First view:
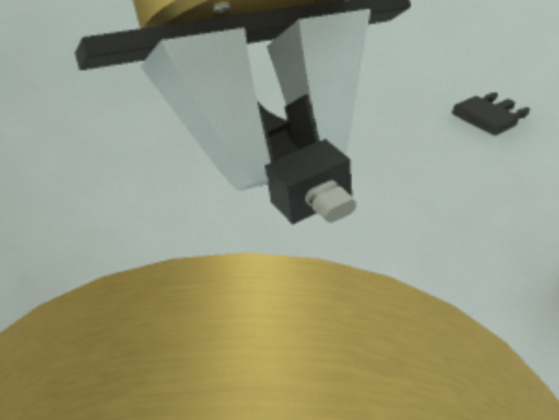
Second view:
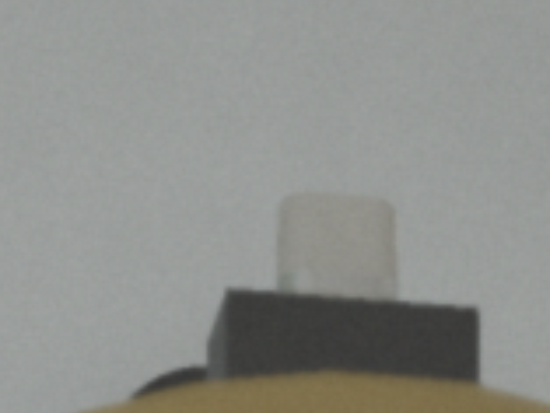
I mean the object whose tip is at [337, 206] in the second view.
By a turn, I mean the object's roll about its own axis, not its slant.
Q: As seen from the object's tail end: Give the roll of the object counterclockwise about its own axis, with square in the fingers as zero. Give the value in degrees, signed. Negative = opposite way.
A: -12
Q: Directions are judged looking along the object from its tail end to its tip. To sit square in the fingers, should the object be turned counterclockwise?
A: Yes
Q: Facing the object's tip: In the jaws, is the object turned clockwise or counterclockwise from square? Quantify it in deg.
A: Counterclockwise, 12°
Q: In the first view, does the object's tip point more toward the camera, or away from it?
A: Toward
